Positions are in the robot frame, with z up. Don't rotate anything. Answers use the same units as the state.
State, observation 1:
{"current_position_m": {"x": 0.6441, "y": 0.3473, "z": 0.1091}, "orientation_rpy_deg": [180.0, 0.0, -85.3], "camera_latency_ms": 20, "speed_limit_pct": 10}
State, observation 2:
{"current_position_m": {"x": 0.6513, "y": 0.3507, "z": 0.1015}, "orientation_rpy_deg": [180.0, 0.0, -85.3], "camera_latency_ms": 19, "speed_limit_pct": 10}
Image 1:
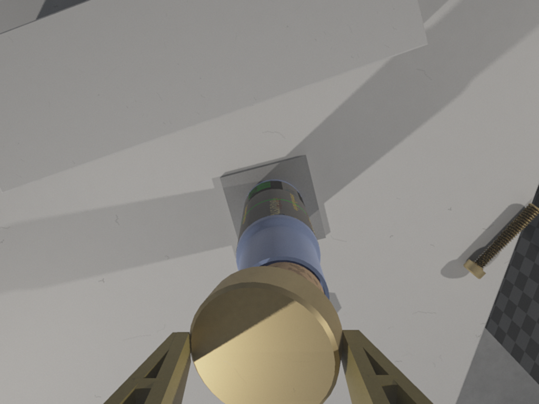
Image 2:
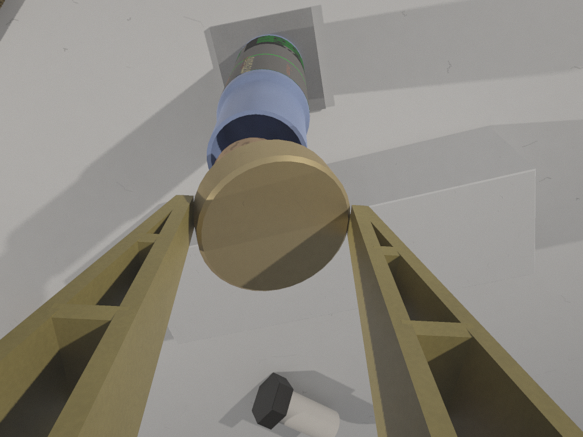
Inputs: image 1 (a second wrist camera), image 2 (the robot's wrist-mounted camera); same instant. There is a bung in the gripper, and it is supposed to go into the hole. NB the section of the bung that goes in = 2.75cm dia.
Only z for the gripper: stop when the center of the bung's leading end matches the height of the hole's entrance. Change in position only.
{"x": 0.0000, "y": 0.0000, "z": -0.0044}

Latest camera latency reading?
19 ms
